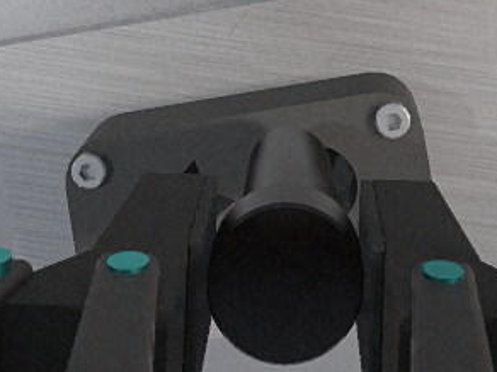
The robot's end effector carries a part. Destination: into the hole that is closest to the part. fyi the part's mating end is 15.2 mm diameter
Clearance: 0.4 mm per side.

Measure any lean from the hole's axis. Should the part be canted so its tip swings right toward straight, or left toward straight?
Right
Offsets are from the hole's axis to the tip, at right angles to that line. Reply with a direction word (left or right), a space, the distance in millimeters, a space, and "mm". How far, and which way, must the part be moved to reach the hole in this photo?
right 5.4 mm
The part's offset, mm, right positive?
-5.4 mm
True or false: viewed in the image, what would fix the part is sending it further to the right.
True
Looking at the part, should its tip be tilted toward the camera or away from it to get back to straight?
toward
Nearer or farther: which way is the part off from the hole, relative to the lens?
Nearer
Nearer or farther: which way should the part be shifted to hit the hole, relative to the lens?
Farther
